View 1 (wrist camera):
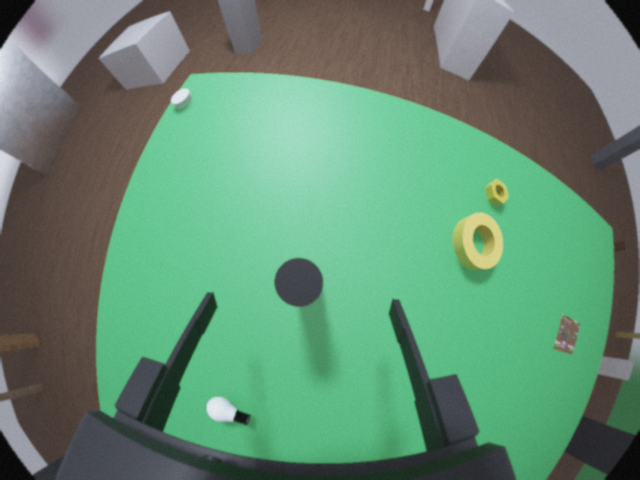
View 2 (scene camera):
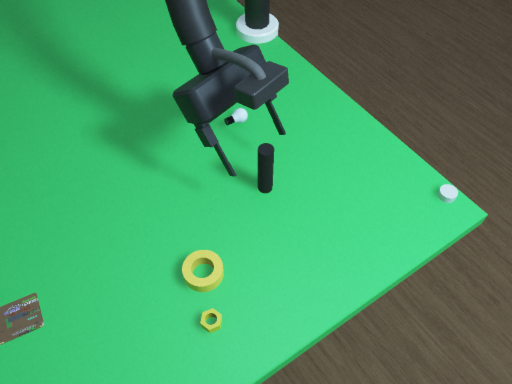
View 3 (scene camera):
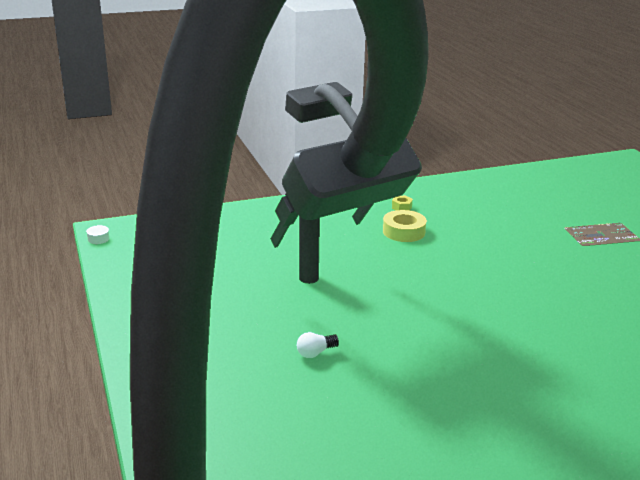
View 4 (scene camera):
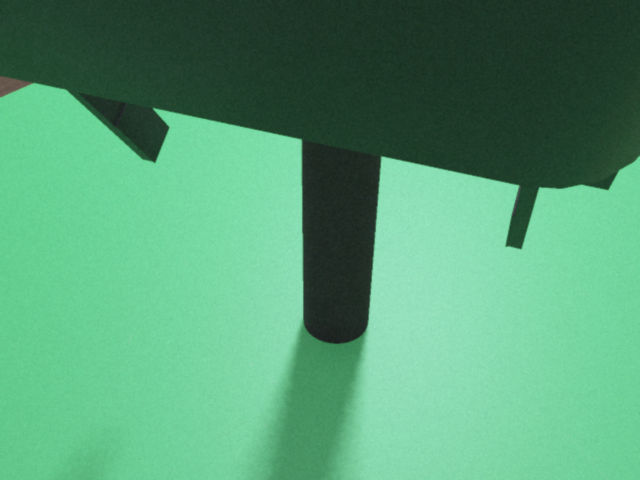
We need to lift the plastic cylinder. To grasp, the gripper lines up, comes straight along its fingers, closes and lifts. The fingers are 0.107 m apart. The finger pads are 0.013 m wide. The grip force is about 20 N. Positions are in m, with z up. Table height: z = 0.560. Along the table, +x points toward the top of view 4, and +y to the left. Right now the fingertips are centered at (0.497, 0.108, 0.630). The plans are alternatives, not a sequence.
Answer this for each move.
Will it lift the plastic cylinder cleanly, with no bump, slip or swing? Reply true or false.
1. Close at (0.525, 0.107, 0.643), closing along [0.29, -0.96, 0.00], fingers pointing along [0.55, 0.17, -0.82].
true
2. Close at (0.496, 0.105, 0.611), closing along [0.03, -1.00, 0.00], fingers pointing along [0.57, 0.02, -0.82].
false
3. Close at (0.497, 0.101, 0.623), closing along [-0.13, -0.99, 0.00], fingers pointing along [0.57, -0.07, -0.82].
false
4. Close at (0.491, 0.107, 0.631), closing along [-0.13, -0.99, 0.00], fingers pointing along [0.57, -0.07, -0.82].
false
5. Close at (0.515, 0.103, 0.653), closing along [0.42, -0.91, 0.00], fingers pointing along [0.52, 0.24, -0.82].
true
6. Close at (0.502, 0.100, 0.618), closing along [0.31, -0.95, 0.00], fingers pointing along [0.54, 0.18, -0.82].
true
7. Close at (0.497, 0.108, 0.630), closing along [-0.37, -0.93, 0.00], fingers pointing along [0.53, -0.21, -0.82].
false
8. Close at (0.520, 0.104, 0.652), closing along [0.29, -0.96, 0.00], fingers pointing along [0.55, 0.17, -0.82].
true
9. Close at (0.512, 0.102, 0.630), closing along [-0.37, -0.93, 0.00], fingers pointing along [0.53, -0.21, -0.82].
true
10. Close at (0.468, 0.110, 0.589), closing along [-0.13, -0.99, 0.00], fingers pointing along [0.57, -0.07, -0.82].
false
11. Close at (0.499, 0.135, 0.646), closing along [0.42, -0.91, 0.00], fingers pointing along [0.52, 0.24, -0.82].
true
